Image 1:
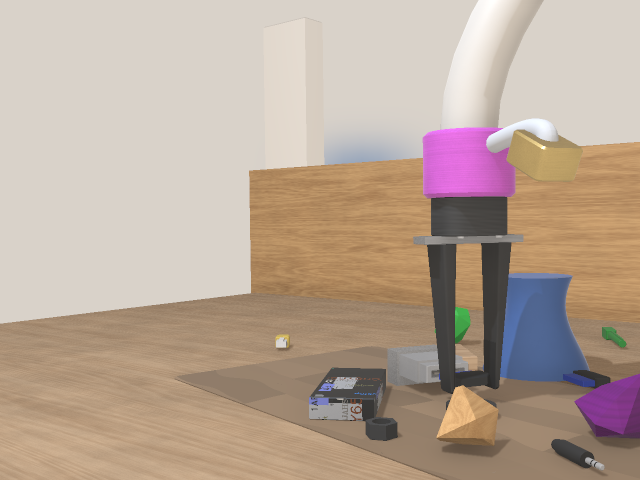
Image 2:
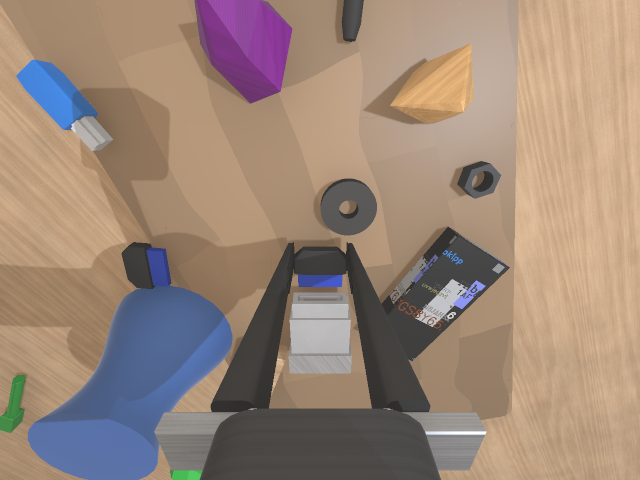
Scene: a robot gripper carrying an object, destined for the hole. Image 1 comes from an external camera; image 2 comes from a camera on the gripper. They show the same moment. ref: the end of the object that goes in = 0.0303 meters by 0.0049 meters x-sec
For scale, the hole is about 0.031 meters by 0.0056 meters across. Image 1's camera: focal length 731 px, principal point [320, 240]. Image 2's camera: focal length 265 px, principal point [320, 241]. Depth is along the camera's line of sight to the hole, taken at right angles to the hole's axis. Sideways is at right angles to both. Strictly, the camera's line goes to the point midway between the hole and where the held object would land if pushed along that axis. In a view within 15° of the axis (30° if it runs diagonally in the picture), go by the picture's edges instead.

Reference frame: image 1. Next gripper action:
It's lined up and straight, so push it straight in.
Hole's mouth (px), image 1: [447, 372]
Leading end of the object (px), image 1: [455, 374]
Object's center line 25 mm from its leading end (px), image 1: [472, 381]
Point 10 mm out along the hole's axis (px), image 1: [454, 374]
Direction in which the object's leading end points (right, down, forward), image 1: [-0.35, -0.03, 0.94]
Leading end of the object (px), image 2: [320, 285]
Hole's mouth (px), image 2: [320, 298]
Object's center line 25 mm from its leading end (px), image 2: [320, 253]
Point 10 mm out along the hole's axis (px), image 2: [320, 286]
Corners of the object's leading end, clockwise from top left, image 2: [298, 282], [341, 283], [341, 287], [298, 286]
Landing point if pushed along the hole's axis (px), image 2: [320, 298]
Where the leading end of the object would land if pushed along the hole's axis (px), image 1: [448, 372]
